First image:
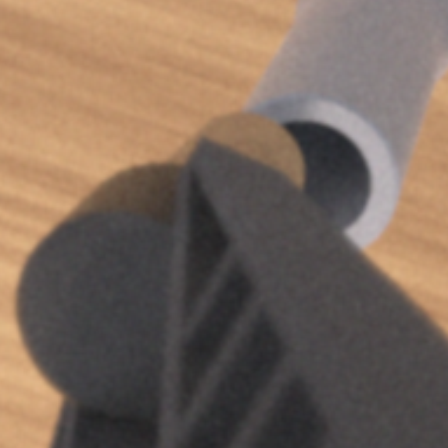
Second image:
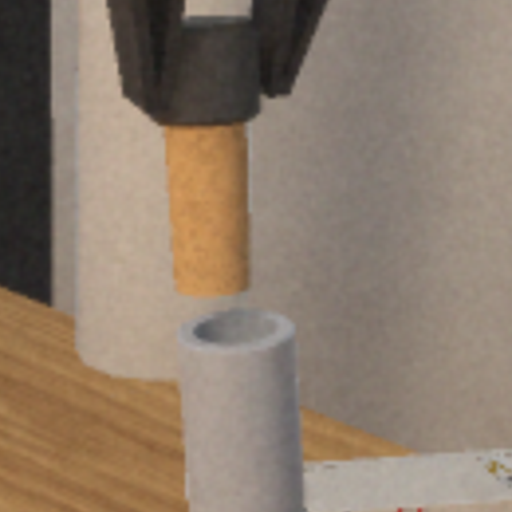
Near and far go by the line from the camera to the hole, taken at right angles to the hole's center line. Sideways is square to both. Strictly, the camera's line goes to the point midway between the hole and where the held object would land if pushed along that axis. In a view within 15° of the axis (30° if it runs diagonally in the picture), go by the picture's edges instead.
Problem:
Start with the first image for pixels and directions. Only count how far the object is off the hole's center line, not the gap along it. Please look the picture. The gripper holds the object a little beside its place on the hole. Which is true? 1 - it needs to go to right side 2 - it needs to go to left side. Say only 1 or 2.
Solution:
1
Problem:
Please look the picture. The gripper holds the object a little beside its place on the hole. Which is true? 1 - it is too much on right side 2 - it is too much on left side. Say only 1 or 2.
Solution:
2
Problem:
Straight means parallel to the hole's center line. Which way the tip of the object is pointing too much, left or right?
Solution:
It points too much to the right.
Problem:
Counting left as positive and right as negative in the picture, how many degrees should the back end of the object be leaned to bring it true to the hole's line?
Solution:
-4°
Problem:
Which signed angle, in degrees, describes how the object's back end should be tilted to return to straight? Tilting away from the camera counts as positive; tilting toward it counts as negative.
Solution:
+4°
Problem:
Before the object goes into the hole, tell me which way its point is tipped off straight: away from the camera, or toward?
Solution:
Away
